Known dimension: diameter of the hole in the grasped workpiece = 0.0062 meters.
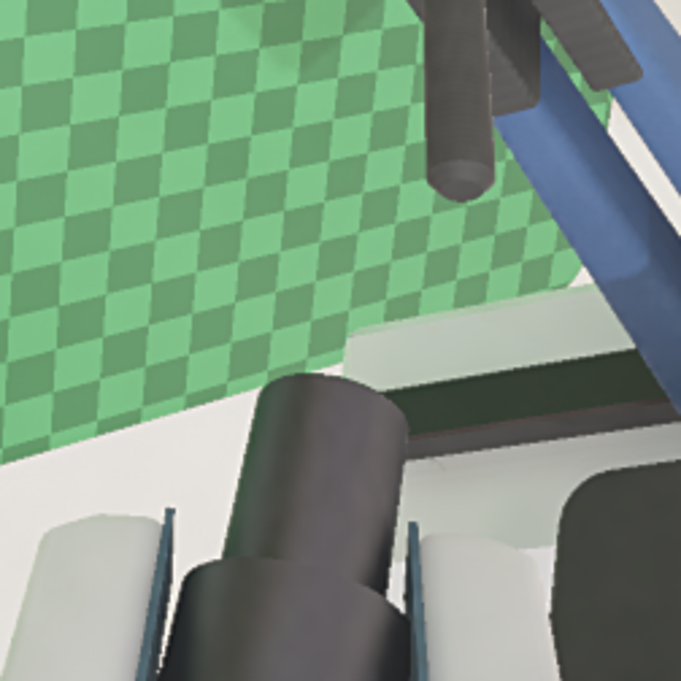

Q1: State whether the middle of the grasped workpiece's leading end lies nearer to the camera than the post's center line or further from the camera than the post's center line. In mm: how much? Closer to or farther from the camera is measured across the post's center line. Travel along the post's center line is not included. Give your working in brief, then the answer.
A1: Leading end at (332, 412), post at (461, 191)
Gap along the axis ≈ 17.7 mm
Pushed straight on, it lands at (340, 179)
Its miss has a component of 9.8 px nearer to the camera
Scale that way ≈ 6.42 px/mm
Offset = 9.8 / 6.42 = 1.5 mm
=> Nearer, 1.5 mm

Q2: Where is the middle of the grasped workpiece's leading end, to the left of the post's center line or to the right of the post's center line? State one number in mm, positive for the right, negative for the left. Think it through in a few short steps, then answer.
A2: Leading end at (332, 412), post at (461, 191)
Gap along the axis ≈ 17.7 mm
Pushed straight on, it lands at (340, 179)
Its miss has a component of 120.8 px to the left
Scale that way ≈ 12.47 px/mm
Offset = 120.8 / 12.47 = 9.7 mm
=> -9.7

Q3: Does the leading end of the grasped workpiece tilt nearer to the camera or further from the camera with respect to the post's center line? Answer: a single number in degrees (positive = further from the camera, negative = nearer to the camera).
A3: 6

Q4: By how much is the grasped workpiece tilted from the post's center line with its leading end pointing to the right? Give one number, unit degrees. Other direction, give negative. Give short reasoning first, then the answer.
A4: Leading end at (332, 412)
10 mm back along its center line: (305, 568)
If it were straight, that would be at (327, 576)
The difference has a component of 21.6 px to the left
At about 15.56 px/mm, that's 21.6 / 15.56 = 1.4 mm
Its back end leans asin(1.4 / 10) = 8° that way, so its leading end points to the right
=> 8

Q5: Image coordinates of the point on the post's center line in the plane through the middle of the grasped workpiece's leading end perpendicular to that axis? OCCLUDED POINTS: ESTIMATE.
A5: (471, 425)
